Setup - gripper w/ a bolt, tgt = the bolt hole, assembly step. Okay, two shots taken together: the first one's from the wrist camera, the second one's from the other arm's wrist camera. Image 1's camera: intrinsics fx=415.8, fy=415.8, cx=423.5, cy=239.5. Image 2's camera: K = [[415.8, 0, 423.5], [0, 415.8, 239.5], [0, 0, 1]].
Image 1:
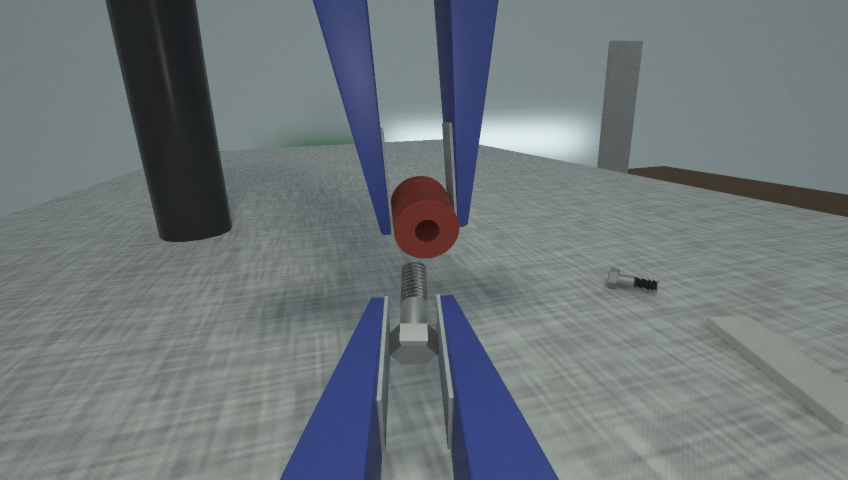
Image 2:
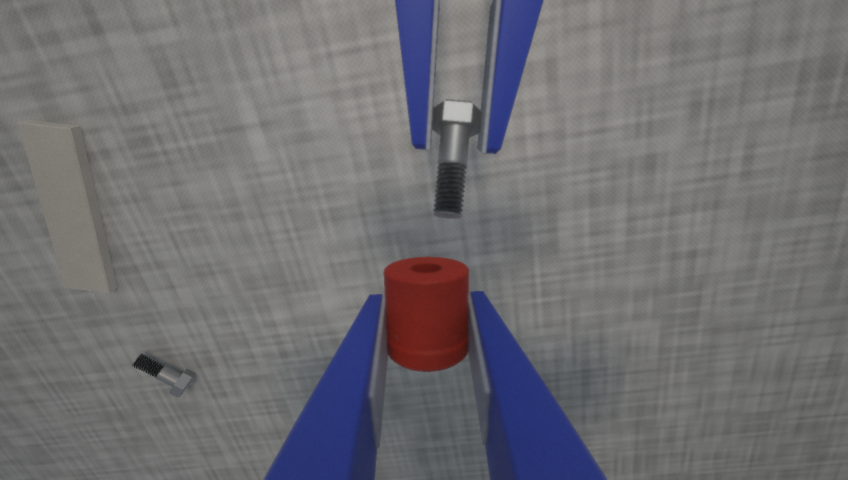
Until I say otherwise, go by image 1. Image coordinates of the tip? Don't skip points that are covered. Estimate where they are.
(414, 267)

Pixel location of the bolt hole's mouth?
(427, 231)

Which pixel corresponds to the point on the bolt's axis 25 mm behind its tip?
(413, 339)

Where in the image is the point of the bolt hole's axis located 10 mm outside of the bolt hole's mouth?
(431, 245)

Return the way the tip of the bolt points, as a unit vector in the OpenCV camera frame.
[-0.01, -0.74, 0.67]

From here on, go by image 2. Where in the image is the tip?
(447, 216)

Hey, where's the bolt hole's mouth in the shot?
(426, 268)

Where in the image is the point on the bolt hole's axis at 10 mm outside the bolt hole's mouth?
(425, 230)

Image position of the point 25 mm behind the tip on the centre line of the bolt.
(456, 125)

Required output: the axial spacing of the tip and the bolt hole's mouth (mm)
12.4 mm

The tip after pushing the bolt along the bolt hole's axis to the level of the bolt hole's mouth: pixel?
(447, 261)

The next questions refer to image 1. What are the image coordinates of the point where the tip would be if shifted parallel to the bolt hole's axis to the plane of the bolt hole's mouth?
(410, 247)

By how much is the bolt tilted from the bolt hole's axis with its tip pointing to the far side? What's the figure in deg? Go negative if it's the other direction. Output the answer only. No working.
-18

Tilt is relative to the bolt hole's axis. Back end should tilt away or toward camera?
toward

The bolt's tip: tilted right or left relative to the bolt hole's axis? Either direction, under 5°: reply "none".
Right

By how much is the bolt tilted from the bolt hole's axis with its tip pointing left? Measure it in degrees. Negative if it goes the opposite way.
-9

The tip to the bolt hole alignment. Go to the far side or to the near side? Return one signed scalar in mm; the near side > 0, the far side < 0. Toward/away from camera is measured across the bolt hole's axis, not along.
4.7

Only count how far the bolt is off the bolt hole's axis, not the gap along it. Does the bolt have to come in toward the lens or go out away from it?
in

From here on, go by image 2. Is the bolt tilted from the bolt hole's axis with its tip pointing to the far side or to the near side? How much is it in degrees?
Near side, 19°

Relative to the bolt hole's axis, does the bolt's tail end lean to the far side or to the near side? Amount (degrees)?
Far side, 19°

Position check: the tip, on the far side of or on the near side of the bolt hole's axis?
Far side
